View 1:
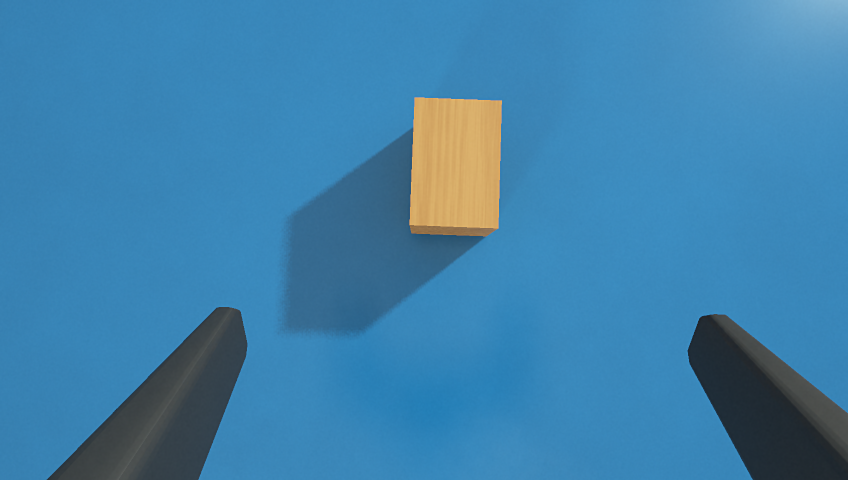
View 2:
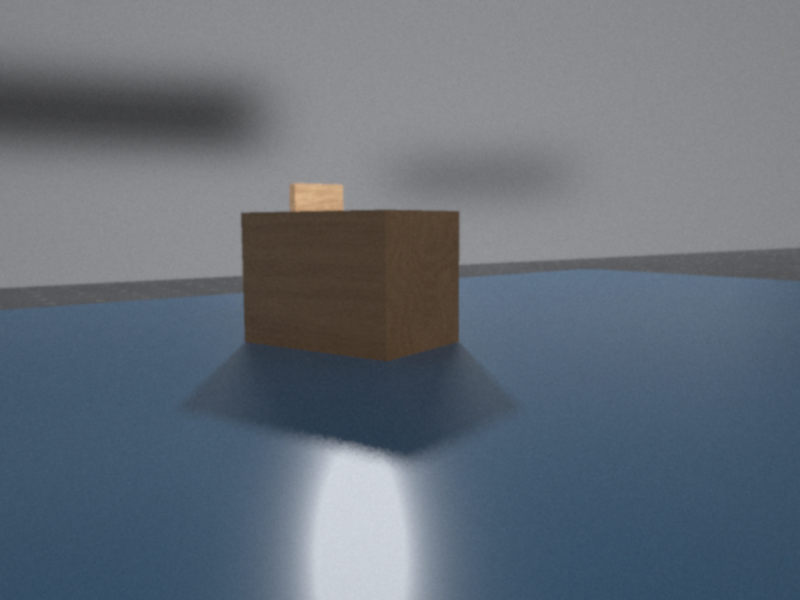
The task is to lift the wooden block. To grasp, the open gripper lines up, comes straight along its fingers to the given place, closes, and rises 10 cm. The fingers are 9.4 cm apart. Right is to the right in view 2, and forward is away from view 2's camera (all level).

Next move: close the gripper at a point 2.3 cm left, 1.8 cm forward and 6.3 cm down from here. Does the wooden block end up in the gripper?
No
